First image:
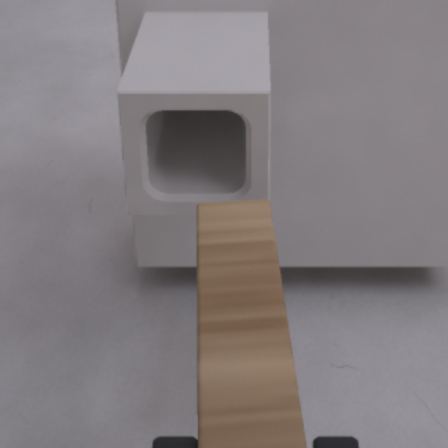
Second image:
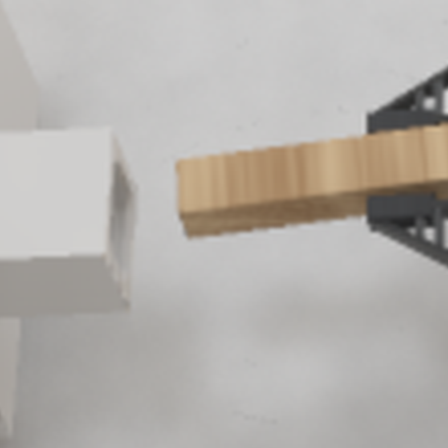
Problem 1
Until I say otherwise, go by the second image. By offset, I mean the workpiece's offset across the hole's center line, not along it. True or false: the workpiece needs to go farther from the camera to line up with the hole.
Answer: False
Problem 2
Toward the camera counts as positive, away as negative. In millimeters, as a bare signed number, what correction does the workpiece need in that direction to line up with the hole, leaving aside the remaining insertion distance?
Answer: 10.9
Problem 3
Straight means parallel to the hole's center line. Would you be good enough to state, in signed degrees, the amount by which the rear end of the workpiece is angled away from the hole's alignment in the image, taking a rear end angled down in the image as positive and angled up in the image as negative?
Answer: -4°
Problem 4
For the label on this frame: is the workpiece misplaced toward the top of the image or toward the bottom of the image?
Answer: Top
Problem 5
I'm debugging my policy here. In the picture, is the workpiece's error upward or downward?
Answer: Upward
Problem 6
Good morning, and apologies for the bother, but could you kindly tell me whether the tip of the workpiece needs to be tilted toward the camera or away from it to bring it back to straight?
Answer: Away
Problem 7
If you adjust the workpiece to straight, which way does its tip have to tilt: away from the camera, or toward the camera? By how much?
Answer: Away from the camera, 2 degrees
